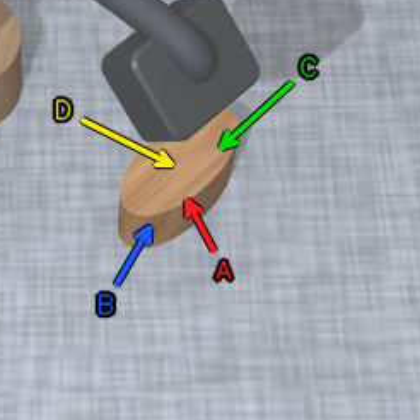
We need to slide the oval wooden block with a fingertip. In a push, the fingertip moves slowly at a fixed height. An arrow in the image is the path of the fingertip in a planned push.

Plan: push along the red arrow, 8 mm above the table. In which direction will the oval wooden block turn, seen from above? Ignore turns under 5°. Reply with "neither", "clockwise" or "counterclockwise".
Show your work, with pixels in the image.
The push goes from (213, 249) to (187, 201).
In the image, it goes mostly up.
The center of mass is at (178, 177). Projected to the push's height, it's at (177, 185).
The push's line passes through the center of mass.
Pushing up, through the center of mass, slides it with almost no turn.
Answer: neither
